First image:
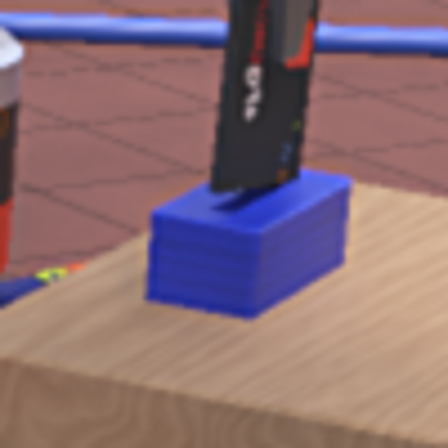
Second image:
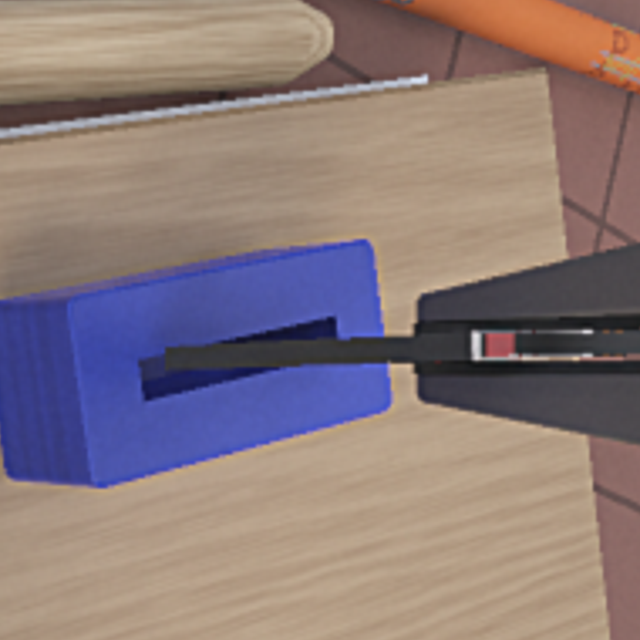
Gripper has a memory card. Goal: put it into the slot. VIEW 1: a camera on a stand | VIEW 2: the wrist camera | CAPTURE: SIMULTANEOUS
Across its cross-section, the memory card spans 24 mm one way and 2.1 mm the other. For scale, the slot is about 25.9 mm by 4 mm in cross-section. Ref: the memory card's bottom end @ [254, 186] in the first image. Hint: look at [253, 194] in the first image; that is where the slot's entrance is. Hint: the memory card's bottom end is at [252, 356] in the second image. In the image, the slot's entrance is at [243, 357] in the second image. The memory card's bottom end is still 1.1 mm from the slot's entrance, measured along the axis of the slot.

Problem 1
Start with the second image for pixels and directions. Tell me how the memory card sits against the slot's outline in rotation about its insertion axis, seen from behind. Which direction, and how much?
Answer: Clockwise, 9 degrees
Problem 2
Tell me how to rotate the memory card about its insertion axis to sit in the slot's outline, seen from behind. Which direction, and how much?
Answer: Counterclockwise, 9 degrees
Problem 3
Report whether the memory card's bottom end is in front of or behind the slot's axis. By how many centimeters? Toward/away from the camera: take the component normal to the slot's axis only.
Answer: 0.01 cm behind
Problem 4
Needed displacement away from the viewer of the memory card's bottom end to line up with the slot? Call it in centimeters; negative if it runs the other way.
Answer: -0.01
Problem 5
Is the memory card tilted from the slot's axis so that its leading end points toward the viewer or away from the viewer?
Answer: Toward
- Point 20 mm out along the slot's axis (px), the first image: [264, 66]
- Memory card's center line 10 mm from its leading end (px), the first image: [261, 122]
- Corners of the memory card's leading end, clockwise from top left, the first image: [208, 192], [287, 178], [299, 180], [220, 195]
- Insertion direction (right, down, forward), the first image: [-0.07, 0.97, 0.24]
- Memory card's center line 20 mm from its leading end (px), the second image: [436, 349]
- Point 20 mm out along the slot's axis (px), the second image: [411, 353]
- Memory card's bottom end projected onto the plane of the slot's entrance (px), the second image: [244, 356]
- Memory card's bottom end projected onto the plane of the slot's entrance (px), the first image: [253, 193]
